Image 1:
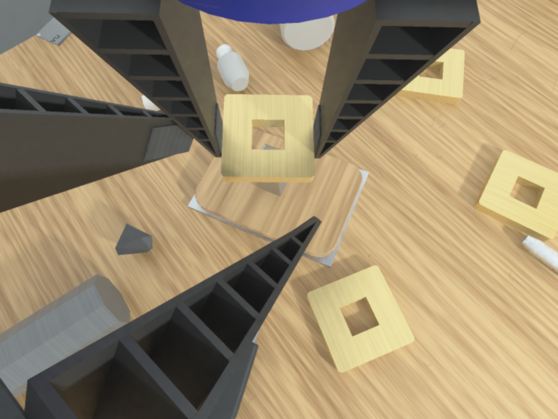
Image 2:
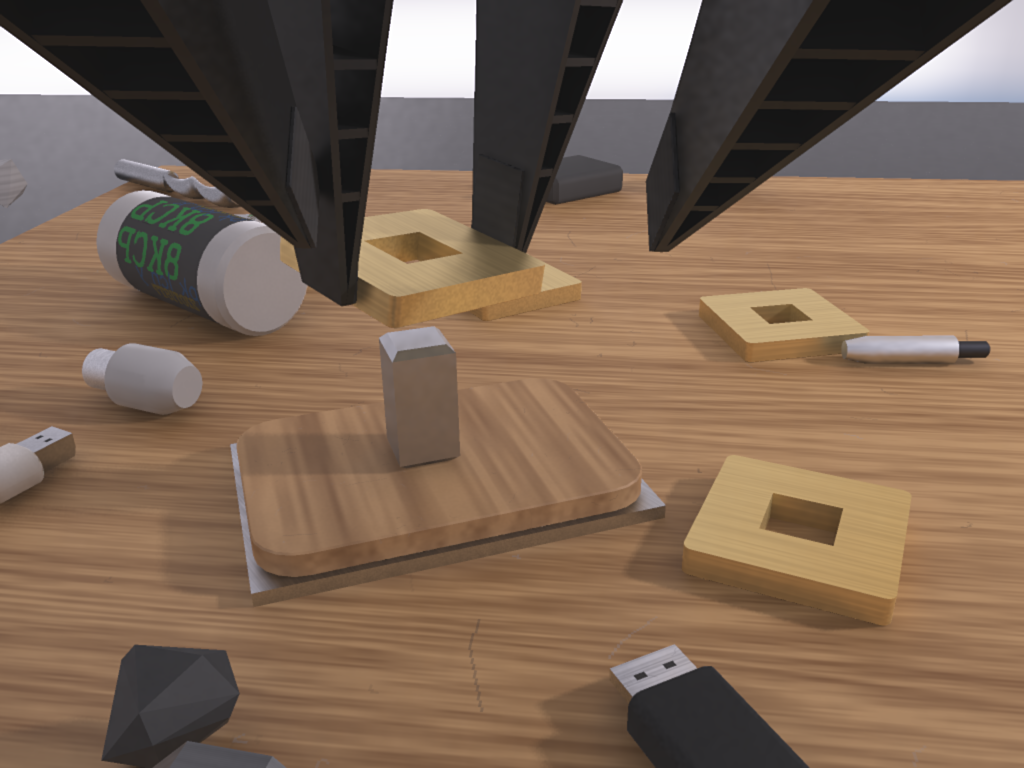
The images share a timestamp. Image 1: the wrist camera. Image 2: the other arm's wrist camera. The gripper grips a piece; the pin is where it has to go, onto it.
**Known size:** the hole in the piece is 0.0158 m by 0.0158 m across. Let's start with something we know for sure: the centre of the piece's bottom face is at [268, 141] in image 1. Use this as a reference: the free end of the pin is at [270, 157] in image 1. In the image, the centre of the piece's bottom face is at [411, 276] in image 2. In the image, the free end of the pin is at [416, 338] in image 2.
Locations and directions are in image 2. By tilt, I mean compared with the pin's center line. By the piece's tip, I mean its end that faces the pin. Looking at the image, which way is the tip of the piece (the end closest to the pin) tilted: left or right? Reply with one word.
left

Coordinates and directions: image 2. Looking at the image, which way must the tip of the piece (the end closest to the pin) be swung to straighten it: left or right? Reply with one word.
right

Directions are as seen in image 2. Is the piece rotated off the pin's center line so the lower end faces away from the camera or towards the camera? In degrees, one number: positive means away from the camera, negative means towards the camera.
+2.0

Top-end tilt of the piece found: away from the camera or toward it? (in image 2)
The top end is tilted 2.0° toward the camera.

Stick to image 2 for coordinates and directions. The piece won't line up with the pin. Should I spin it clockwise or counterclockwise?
Spin it 24.6° clockwise.

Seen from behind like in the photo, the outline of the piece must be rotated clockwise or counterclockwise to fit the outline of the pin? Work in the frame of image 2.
clockwise

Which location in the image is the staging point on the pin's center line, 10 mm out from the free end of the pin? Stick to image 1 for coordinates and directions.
[269, 147]

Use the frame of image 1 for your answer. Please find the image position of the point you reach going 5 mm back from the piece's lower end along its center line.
[268, 136]

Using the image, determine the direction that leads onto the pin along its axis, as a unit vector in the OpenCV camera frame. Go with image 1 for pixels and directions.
[0.05, 0.38, 0.93]

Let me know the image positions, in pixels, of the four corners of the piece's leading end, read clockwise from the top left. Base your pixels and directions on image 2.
[276, 259], [425, 234], [544, 293], [392, 330]

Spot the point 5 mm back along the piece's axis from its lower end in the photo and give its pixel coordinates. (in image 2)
[412, 255]

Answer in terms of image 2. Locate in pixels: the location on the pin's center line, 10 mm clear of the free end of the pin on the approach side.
[413, 298]

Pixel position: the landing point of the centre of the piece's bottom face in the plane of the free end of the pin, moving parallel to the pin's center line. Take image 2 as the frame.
[415, 338]

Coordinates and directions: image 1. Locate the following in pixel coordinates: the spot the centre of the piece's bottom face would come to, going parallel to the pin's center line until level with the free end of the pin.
[270, 157]
